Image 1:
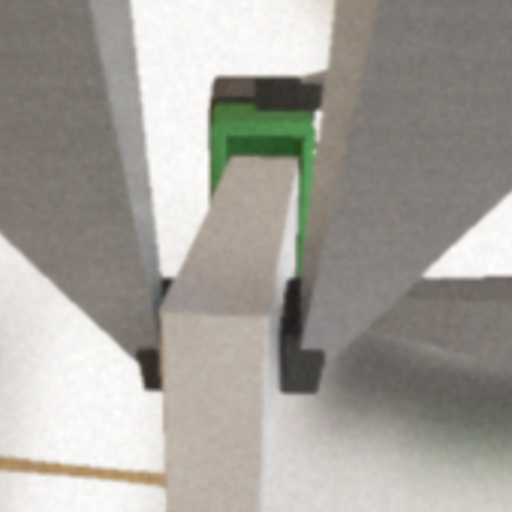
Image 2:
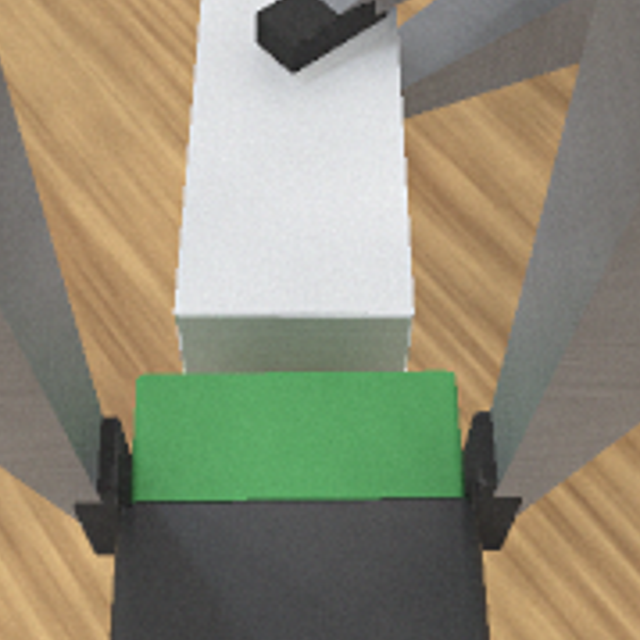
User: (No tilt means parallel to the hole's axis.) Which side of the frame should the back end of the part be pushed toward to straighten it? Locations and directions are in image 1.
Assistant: Right

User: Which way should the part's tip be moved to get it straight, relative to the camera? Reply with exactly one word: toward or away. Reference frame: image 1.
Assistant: toward

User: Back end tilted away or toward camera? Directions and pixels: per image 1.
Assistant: toward

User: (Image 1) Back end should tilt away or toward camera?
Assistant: away
